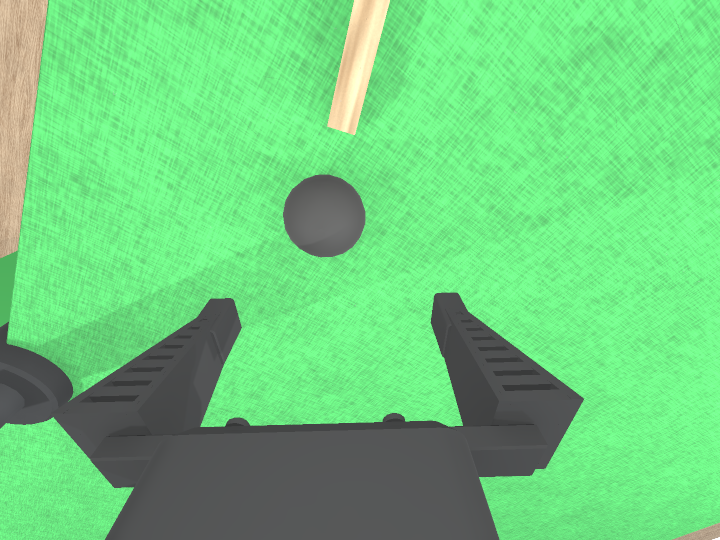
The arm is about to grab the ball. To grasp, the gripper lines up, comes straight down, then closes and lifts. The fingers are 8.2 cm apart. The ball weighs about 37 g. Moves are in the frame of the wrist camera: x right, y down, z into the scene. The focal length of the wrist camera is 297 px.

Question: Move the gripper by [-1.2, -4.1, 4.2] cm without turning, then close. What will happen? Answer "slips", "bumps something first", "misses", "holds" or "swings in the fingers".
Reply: slips

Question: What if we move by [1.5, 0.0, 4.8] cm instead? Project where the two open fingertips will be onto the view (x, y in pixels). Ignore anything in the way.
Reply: [297, 301] and [437, 298]

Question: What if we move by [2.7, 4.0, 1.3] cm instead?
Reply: [306, 396] and [482, 391]

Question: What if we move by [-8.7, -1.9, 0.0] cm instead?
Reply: [33, 268] and [227, 263]

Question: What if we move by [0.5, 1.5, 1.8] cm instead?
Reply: [264, 339] and [433, 335]

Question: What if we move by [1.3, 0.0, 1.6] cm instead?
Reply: [279, 308] and [451, 304]

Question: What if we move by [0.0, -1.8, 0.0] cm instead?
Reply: [238, 270] and [432, 265]

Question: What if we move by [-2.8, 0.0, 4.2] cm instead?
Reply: [218, 302] and [364, 299]

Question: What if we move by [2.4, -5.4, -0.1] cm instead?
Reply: [293, 184] and [489, 180]
